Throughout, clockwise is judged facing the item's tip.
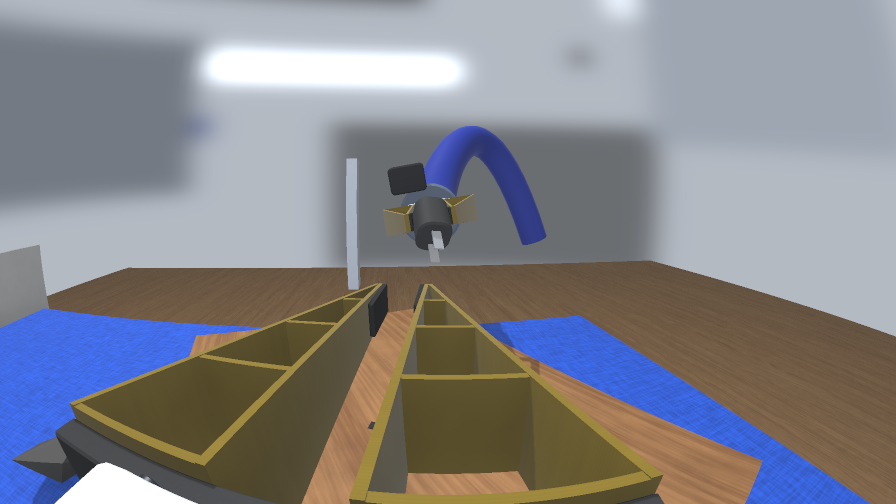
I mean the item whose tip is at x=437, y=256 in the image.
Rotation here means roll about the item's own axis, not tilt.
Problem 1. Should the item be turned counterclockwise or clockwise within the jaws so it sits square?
Counterclockwise
